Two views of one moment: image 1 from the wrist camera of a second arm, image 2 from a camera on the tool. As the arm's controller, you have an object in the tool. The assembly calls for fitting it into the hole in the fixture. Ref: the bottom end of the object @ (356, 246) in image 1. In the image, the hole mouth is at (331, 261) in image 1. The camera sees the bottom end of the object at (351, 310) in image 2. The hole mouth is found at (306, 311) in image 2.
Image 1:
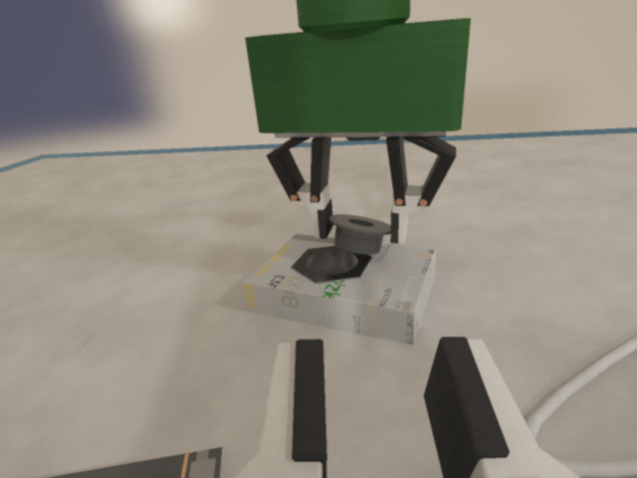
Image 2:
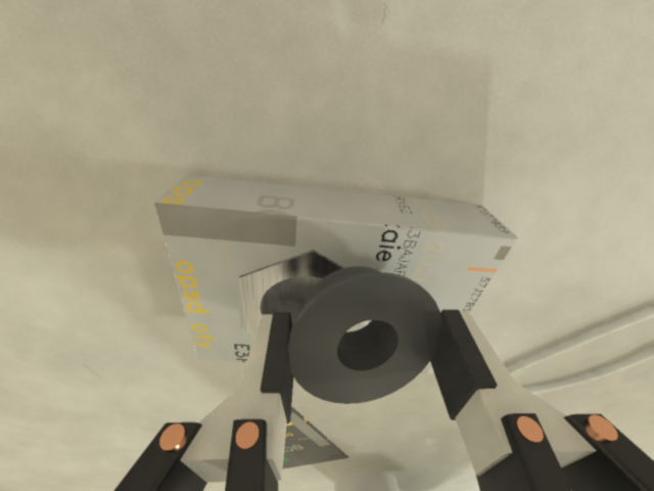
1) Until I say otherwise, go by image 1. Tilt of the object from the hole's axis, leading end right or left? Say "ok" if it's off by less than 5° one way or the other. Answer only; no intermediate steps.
Left
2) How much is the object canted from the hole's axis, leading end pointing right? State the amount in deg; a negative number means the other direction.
-13
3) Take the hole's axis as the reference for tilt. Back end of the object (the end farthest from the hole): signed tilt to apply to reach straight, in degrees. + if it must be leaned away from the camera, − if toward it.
-10°
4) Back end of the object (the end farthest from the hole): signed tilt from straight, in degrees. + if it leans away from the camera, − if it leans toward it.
10°
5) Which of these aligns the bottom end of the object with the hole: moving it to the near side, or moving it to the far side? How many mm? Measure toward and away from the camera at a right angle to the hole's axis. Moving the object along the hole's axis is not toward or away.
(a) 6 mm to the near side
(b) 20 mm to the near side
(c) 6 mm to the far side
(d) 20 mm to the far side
a
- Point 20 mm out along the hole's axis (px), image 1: (330, 237)
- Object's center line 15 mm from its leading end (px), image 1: (360, 226)
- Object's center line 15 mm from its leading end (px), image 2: (365, 339)
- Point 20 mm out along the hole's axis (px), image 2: (303, 356)
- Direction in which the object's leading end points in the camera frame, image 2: [-0.18, -0.37, 0.91]
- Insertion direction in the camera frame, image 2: [0.00, -0.57, 0.82]
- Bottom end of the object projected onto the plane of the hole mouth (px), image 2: (349, 292)
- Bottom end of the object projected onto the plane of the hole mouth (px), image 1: (357, 256)
